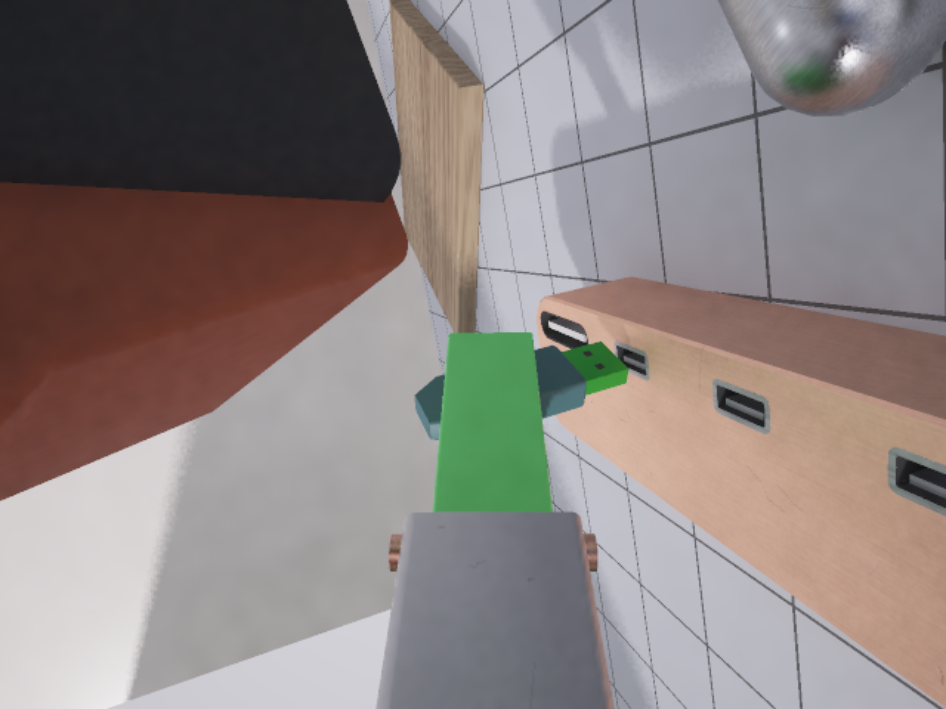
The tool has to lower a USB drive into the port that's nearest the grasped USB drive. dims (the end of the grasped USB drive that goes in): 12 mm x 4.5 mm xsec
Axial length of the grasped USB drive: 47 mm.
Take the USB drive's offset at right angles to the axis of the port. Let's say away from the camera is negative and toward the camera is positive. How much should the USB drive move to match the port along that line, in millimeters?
+2.1 mm

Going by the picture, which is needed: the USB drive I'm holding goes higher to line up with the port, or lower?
lower

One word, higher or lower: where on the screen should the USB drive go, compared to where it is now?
lower

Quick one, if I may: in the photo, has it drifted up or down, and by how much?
Up, 0.7 mm

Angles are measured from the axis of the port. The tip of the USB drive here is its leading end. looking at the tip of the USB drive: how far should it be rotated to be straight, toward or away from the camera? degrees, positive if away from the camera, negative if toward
-2°

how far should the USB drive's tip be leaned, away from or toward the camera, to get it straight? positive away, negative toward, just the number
-2°

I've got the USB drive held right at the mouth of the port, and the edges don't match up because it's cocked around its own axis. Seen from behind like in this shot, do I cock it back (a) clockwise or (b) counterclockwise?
b
